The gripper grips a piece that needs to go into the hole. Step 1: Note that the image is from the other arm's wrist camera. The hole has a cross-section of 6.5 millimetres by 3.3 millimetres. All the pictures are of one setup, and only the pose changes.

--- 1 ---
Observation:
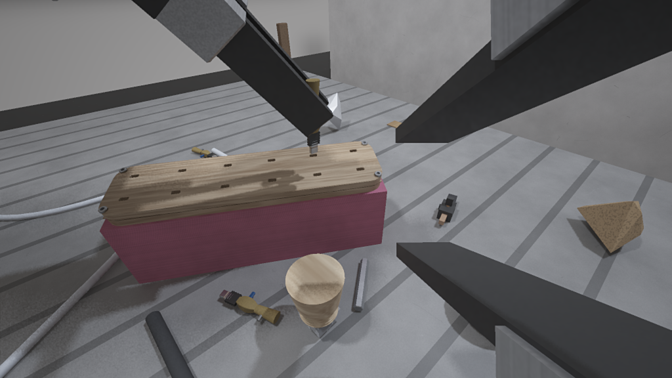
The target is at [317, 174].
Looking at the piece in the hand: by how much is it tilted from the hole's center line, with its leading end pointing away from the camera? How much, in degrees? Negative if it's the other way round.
-9
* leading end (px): [313, 152]
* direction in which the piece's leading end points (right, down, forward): [-0.04, 0.80, 0.60]

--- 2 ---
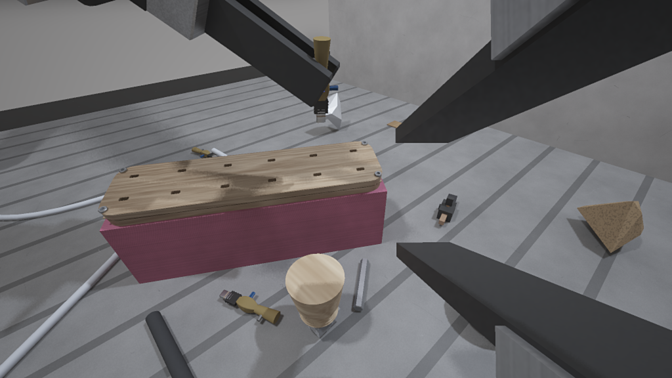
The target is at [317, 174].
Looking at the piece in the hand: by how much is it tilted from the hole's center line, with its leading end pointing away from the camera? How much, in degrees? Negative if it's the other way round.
0
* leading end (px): [320, 121]
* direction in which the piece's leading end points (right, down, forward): [-0.05, 0.69, 0.72]

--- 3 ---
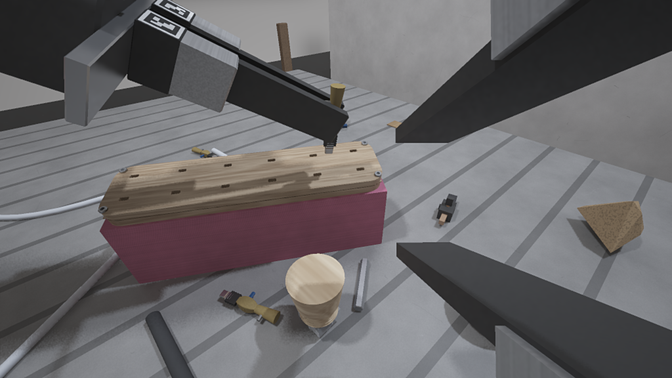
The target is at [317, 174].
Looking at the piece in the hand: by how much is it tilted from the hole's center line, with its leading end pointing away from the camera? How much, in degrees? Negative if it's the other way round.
-2
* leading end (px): [328, 152]
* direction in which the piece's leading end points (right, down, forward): [-0.14, 0.71, 0.69]
